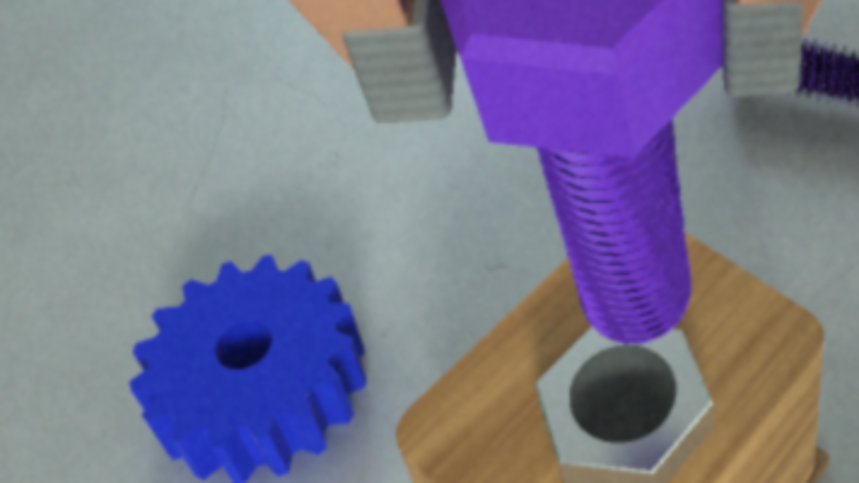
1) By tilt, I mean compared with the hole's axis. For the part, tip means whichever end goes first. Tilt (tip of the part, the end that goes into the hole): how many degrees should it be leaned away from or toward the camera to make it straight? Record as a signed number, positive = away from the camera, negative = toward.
-8°

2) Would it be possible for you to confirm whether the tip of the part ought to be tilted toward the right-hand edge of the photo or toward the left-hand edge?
It ought to be tilted toward the left-hand edge.

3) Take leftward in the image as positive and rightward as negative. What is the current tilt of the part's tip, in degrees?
-2°

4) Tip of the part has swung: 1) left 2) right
2

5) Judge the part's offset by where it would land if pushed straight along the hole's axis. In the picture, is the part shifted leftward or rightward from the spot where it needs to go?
It's shifted rightward.
